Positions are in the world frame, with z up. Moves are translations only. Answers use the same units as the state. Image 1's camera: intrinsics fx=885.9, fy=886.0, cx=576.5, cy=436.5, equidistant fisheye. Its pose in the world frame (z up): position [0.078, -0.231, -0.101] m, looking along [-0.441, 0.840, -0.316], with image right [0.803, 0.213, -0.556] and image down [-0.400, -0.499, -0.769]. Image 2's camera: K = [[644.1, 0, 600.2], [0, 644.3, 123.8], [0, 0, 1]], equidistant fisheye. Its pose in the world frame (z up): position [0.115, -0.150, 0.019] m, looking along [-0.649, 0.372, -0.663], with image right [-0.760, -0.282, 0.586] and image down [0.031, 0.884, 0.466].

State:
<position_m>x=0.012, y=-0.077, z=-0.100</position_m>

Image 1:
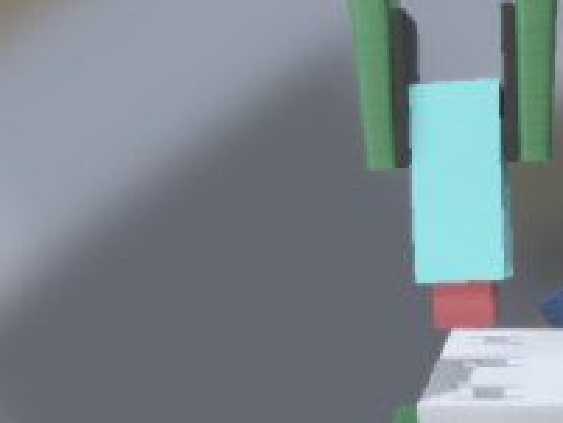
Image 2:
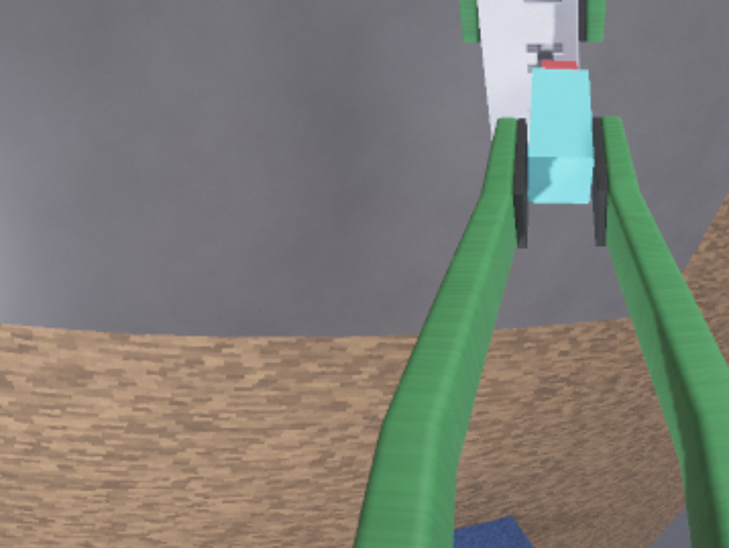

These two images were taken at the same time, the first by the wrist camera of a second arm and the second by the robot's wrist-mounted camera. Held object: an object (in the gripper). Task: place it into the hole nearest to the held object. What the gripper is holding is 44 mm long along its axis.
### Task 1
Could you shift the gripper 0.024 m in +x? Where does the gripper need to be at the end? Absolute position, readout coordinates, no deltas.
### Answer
x=0.036, y=-0.077, z=-0.100
